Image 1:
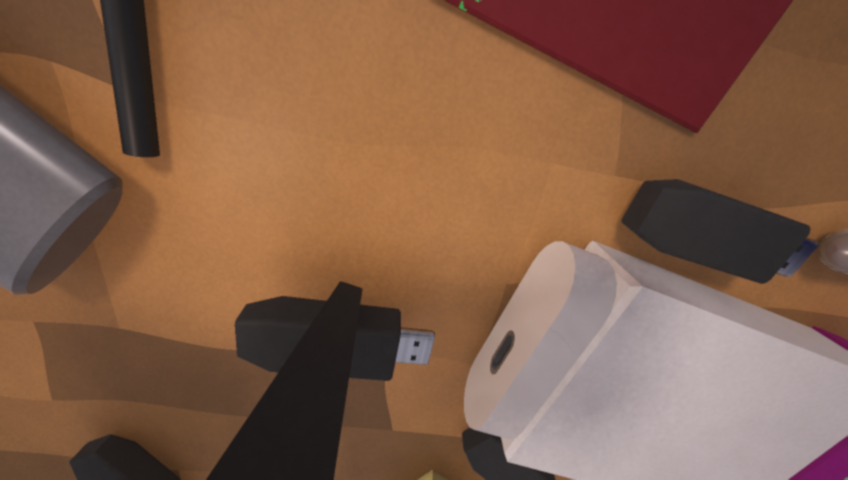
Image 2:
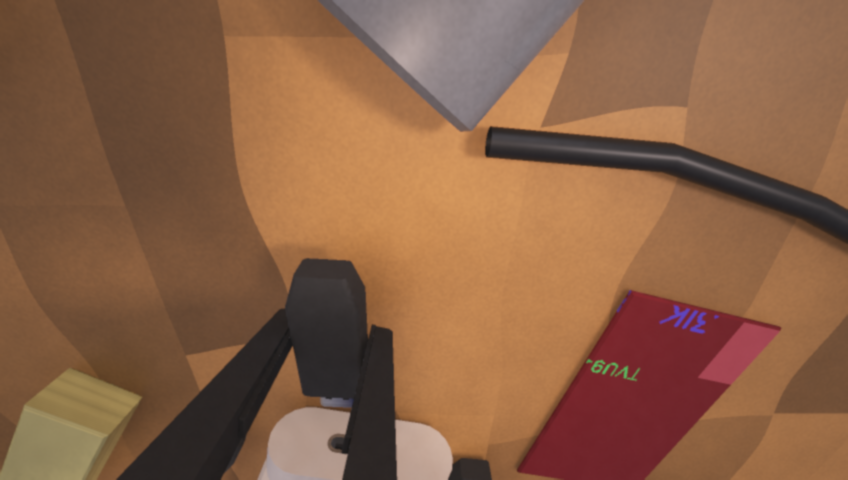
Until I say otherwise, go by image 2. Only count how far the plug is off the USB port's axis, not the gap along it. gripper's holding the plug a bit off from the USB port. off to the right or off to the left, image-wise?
to the left
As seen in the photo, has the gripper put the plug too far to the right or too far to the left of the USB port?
It has put it too far to the left.
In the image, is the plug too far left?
Yes
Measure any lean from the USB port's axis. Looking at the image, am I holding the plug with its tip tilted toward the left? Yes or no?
No
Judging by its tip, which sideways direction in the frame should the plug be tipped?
Left
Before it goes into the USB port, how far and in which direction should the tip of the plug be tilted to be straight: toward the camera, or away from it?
4.3° toward the camera
